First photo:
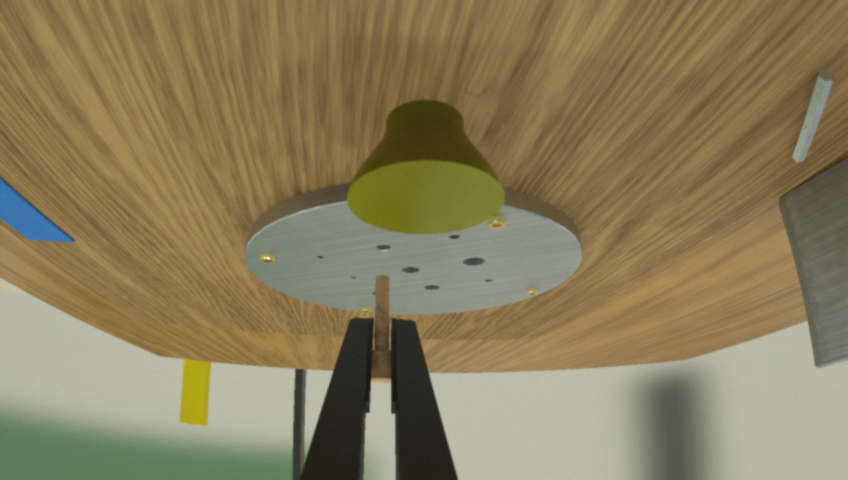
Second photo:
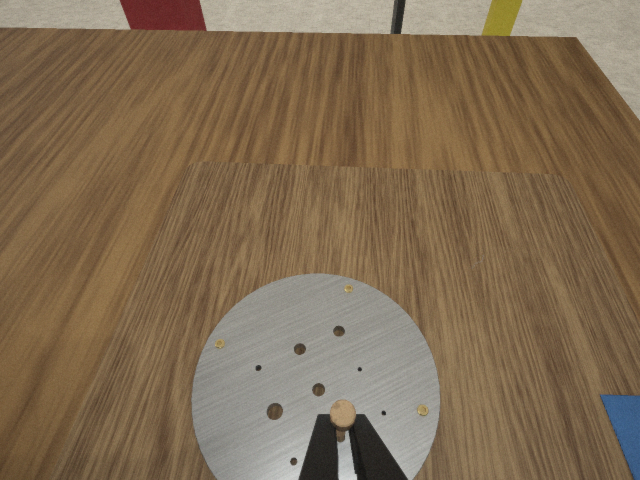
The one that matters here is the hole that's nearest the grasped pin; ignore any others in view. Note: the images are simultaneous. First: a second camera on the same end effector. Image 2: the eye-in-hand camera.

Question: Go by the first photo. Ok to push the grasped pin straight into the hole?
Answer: Yes. It's lined up and straight, so guide it straight in.
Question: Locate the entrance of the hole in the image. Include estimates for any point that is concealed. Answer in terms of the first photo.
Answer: [383, 247]
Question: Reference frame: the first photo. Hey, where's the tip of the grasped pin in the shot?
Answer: [382, 276]
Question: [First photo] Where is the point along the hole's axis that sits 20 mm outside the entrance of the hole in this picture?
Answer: [382, 313]
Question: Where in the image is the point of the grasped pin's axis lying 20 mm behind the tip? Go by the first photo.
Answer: [381, 344]
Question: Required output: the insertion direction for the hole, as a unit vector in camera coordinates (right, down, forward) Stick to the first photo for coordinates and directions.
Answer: [-0.01, -0.92, 0.39]
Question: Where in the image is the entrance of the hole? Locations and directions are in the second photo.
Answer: [340, 436]
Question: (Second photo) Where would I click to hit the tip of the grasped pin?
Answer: [340, 431]
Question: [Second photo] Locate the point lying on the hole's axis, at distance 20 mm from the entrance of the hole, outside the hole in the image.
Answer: [341, 425]
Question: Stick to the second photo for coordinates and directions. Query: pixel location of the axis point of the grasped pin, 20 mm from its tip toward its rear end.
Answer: [342, 419]
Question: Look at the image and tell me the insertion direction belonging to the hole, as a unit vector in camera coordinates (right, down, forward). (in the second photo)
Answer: [0.02, 0.62, 0.78]
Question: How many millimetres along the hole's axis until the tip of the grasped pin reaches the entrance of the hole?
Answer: 9 mm
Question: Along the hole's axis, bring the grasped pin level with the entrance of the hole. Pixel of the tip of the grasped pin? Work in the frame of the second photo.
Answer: [340, 436]
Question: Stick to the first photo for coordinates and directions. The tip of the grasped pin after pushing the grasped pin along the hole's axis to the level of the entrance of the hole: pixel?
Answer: [383, 247]
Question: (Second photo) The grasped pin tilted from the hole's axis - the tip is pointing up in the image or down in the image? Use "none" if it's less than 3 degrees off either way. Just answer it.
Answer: none
